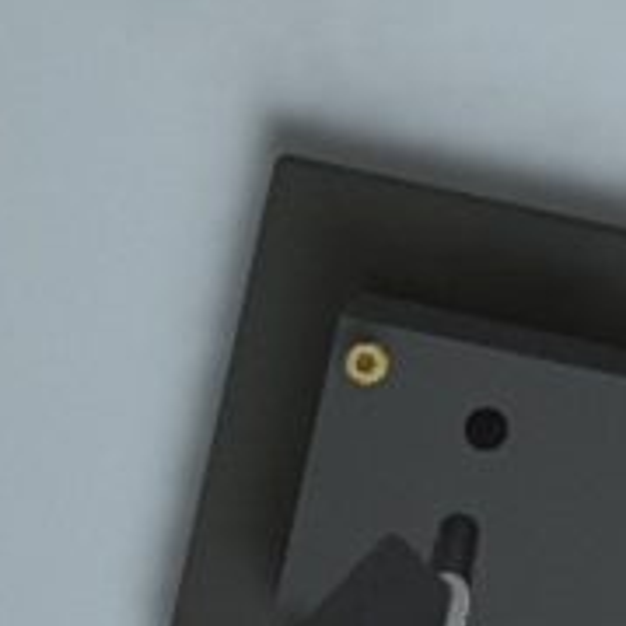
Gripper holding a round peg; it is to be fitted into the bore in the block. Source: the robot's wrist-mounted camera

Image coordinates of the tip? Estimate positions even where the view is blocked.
(458, 534)

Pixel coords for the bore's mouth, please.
(486, 429)

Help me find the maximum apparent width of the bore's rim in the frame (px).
45 px

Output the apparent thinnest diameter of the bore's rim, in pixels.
45 px

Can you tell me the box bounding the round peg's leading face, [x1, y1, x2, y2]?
[437, 512, 480, 555]

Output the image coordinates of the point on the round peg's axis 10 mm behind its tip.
(449, 575)

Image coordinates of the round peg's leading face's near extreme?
(463, 513)

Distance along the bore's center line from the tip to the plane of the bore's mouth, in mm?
33.6 mm

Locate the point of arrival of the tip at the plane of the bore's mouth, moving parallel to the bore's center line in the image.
(482, 428)

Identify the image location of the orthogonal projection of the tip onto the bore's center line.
(463, 534)
